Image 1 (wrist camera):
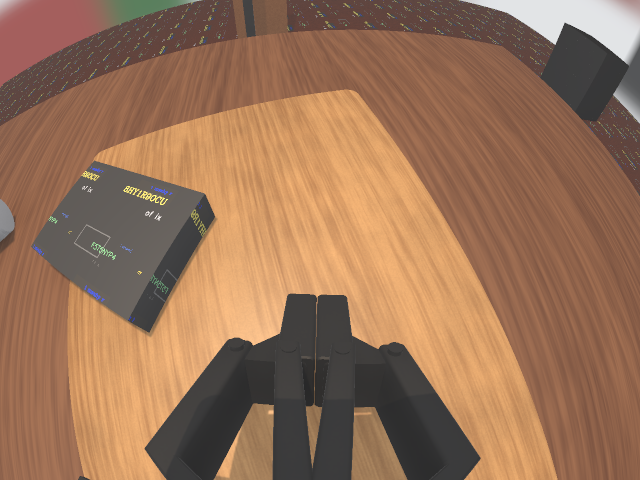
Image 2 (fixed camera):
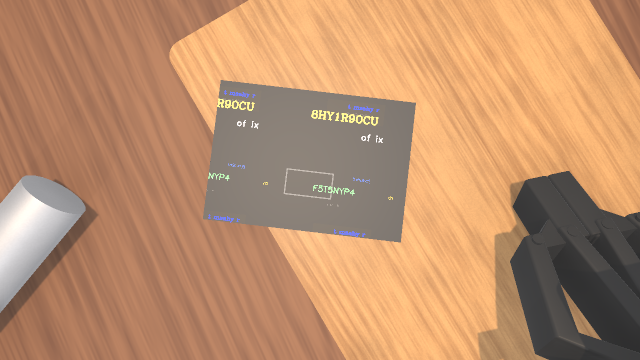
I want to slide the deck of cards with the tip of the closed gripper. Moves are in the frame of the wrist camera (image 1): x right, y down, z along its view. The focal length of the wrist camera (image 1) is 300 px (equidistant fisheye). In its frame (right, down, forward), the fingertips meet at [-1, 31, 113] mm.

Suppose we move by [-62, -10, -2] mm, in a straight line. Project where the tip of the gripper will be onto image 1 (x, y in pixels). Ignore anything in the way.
[165, 290]

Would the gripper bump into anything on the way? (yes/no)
yes

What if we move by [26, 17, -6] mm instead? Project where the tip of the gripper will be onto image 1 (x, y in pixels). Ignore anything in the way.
[384, 364]

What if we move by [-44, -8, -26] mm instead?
[179, 310]

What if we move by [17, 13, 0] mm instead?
[359, 349]

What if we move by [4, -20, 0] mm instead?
[326, 267]
